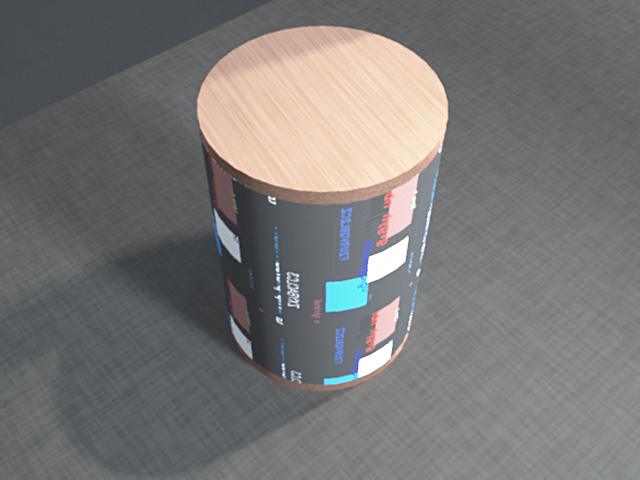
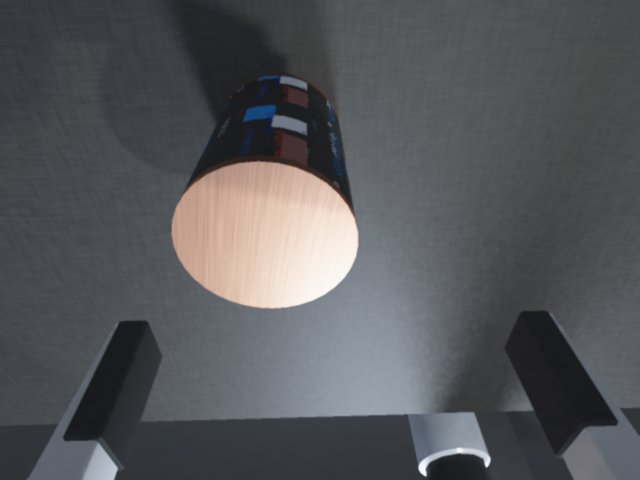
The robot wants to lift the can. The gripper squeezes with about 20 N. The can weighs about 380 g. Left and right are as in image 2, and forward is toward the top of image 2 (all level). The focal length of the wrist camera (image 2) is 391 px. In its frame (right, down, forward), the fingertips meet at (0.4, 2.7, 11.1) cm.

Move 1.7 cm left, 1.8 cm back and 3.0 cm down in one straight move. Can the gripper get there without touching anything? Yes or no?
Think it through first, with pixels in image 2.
Path of the gripper's tip: (334, 334) to (284, 302)
Height above the table: 16.3 cm to 13.3 cm
Nothing is in the way.
Answer: Yes
